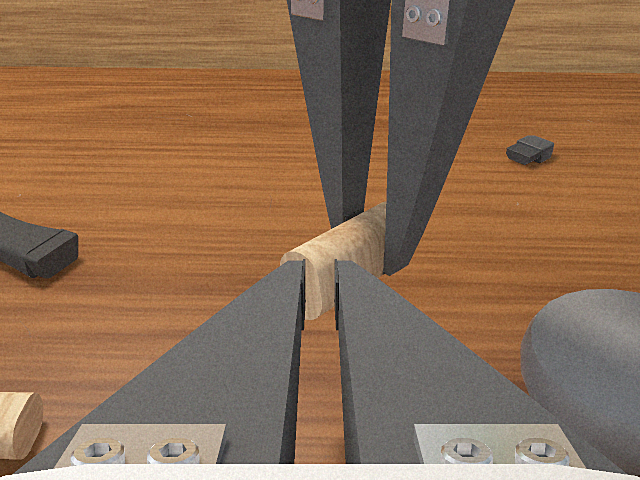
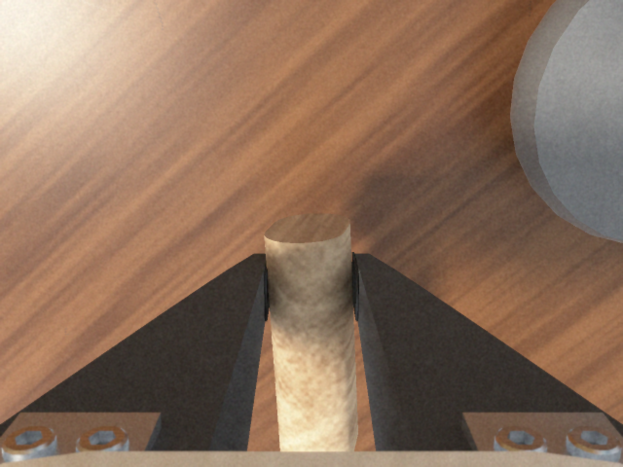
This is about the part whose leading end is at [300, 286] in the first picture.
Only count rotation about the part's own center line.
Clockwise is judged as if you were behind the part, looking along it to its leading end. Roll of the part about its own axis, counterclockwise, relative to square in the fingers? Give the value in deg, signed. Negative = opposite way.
-12
